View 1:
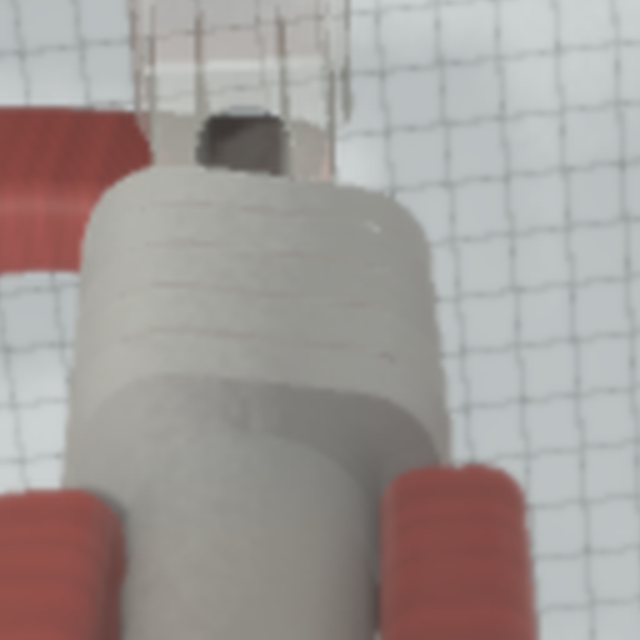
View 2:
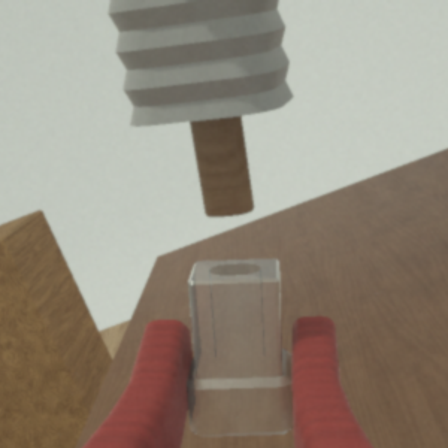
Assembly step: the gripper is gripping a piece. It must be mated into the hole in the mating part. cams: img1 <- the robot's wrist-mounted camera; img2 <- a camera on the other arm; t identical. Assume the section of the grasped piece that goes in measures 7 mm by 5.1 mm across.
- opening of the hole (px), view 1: [244, 163]
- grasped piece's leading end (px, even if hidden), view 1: [245, 235]
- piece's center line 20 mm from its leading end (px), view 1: [246, 413]
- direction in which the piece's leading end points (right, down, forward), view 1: [-0.01, -0.62, 0.79]
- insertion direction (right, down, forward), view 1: [-0.03, -0.69, 0.73]
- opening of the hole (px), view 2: [235, 269]
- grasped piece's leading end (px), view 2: [230, 212]
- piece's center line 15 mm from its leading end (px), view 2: [212, 99]
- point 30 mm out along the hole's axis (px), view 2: [221, 43]
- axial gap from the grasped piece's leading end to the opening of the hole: 8.3 mm
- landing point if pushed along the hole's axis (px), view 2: [233, 269]
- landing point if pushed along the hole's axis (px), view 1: [242, 159]

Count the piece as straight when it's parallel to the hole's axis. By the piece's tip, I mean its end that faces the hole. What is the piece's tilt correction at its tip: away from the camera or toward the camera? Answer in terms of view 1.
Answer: The tip needs 5° toward the camera.

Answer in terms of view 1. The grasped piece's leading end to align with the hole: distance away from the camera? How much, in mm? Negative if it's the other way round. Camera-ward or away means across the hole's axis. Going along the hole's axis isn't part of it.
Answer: 0.2

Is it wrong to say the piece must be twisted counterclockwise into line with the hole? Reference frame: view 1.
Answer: No

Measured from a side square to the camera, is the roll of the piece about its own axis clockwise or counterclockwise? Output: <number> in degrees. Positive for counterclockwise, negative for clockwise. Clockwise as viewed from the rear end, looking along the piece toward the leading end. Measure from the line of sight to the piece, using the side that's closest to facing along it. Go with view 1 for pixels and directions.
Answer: -7

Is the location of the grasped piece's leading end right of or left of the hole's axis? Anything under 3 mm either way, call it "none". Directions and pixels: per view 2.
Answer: none

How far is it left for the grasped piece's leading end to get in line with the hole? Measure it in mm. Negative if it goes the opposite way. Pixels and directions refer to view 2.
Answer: -0.2
